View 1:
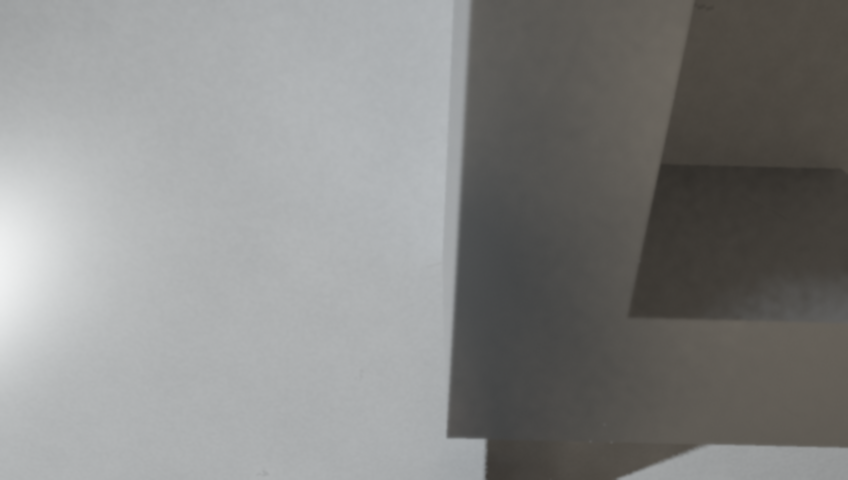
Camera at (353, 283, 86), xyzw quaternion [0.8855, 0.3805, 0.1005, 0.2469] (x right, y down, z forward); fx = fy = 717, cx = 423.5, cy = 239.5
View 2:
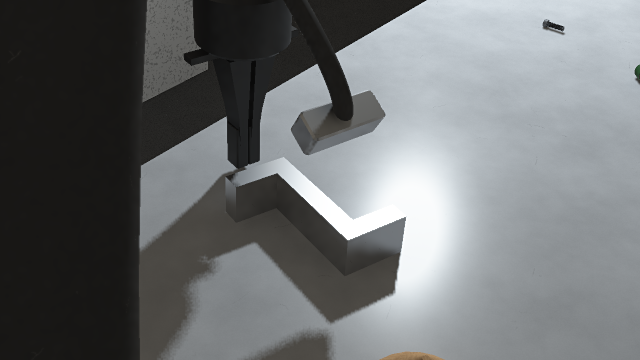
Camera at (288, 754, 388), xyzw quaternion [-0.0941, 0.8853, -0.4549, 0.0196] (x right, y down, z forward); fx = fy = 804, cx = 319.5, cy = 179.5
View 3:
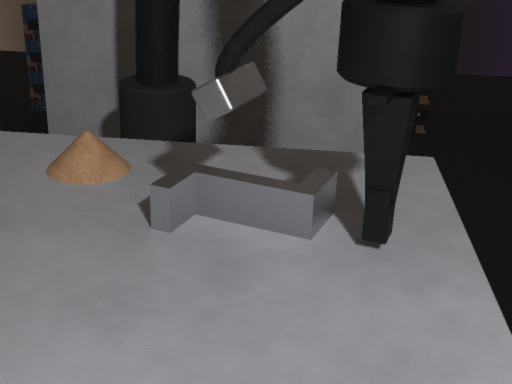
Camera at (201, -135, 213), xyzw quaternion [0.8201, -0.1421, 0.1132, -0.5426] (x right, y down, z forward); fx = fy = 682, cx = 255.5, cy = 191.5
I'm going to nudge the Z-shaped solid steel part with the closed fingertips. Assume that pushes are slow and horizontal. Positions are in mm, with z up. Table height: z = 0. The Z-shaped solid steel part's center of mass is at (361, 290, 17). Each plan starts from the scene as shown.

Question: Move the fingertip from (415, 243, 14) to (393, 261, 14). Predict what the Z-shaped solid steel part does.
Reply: It slides along with almost no turn.

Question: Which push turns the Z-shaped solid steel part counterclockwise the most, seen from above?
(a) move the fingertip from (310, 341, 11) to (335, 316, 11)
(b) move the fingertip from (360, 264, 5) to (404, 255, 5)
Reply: (b)

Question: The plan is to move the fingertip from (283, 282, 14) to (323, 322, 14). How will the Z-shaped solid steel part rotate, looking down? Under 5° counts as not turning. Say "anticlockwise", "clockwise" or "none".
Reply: clockwise

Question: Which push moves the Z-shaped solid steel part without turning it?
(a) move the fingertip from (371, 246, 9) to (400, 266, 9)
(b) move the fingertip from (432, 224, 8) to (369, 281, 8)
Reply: (b)

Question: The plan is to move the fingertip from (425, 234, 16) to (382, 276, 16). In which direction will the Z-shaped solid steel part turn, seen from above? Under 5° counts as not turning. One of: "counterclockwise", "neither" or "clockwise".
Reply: neither

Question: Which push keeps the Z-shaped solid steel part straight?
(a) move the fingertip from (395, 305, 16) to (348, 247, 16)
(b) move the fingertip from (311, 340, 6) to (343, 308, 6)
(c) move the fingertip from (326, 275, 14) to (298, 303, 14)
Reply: (b)
